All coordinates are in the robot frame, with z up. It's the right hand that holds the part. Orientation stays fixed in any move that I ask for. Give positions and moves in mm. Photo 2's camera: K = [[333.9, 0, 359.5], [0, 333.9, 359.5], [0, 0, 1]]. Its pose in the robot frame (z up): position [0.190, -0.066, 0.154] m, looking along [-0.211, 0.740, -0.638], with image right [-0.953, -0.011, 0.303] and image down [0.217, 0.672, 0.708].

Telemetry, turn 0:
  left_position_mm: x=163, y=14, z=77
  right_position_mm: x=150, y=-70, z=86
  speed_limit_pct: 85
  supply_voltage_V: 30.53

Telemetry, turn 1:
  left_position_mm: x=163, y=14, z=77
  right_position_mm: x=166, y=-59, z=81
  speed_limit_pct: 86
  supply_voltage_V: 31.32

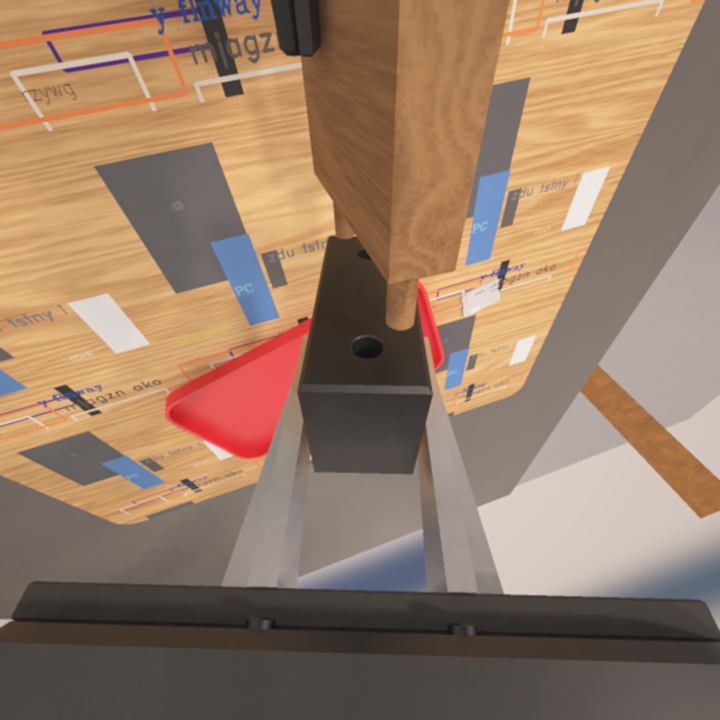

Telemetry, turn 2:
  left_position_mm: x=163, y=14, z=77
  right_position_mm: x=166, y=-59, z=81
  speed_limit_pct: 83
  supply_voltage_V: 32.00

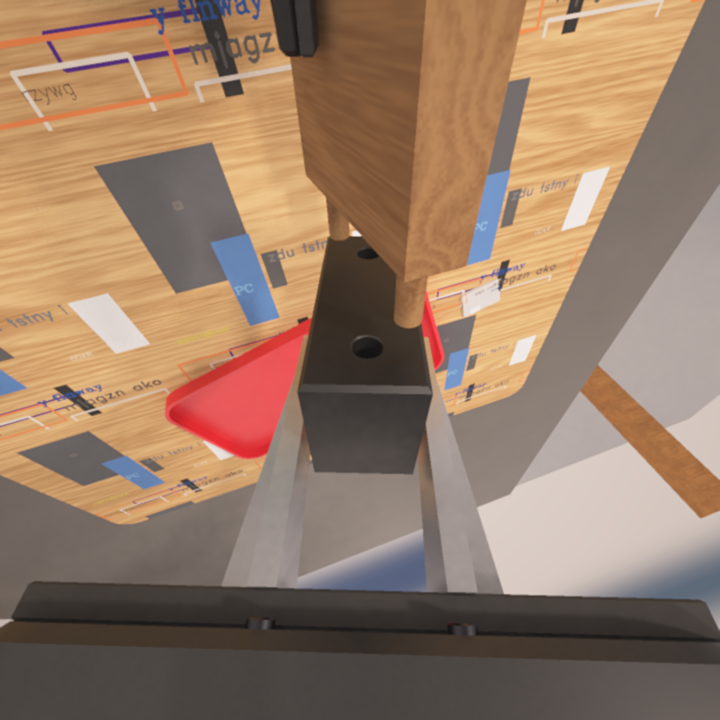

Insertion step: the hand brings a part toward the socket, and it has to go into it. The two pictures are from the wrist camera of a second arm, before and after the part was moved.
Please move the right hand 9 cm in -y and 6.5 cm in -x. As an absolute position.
x=101, y=-149, z=81
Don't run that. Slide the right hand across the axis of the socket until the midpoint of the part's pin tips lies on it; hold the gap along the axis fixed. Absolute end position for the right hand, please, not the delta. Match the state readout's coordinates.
x=166, y=-59, z=81
